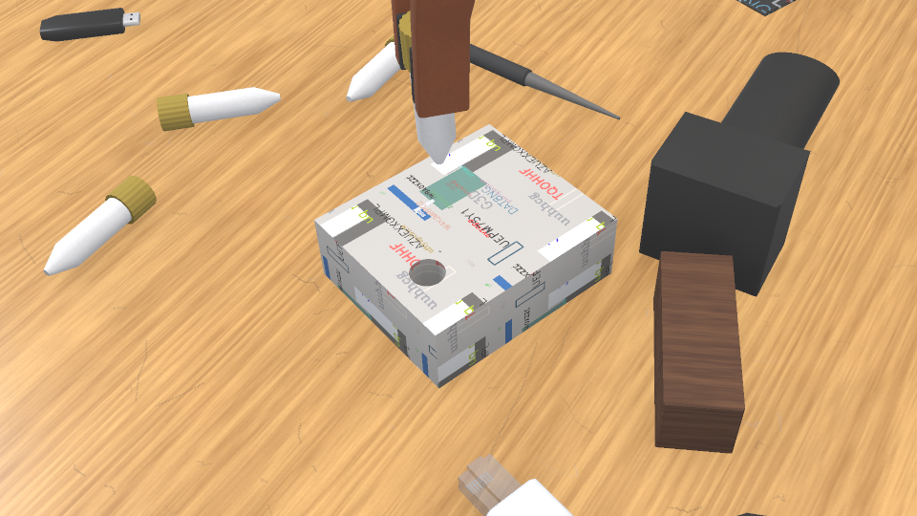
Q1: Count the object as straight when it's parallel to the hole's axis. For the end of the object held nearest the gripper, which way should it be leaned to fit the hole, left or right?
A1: right

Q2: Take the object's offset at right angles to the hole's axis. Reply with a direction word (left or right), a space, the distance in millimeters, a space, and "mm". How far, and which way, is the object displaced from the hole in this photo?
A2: right 5.6 mm

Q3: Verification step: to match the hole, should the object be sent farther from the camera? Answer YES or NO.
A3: NO

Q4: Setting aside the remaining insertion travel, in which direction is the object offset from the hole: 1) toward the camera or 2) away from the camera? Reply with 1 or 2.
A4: 2

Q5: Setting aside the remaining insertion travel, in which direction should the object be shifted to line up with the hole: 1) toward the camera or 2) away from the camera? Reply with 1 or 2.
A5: 1
